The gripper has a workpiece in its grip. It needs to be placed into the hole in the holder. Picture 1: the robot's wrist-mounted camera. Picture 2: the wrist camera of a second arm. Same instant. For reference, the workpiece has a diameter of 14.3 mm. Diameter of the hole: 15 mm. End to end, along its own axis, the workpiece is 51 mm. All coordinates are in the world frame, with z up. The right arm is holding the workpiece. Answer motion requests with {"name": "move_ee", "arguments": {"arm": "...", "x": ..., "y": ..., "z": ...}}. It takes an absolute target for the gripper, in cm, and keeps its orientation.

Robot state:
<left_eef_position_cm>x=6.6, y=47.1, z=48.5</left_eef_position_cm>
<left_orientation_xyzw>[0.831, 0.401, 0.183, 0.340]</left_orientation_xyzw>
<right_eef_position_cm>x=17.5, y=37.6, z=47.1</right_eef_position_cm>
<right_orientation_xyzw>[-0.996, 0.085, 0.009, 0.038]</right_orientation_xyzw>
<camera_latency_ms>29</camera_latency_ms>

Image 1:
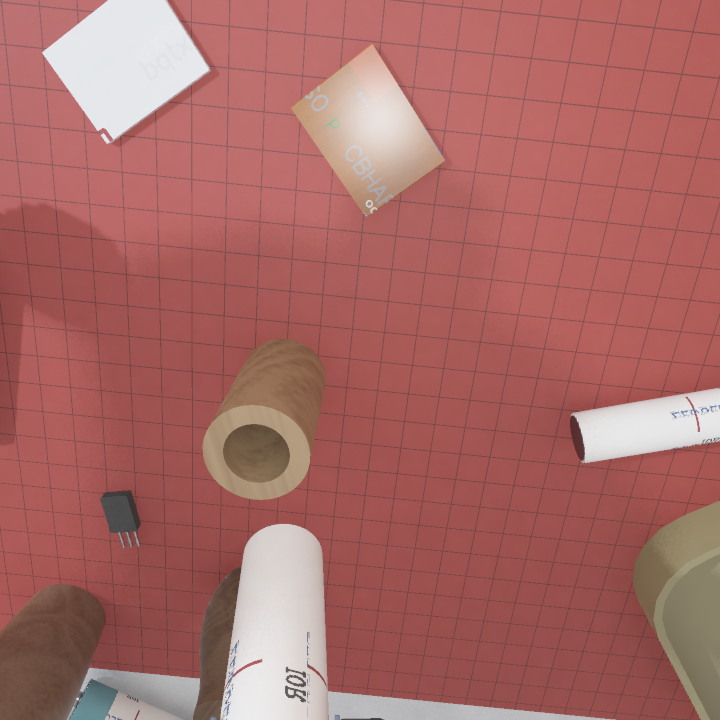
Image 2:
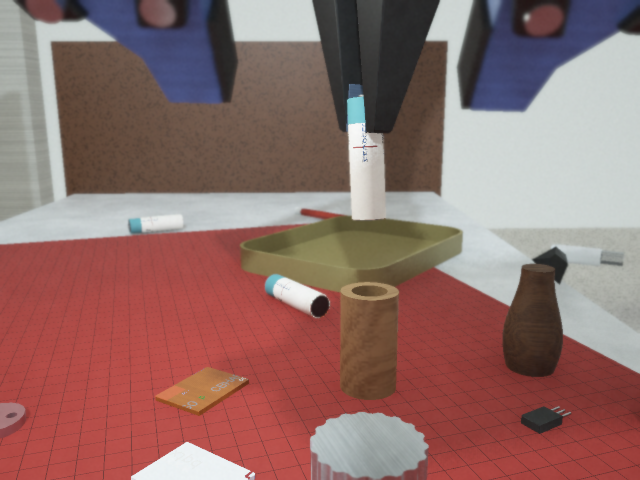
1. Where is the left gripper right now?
x=6.6, y=47.1, z=48.5

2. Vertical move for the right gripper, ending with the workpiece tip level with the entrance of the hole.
{"name": "move_ee", "arguments": {"arm": "right", "x": 17.5, "y": 37.6, "z": 44.3}}
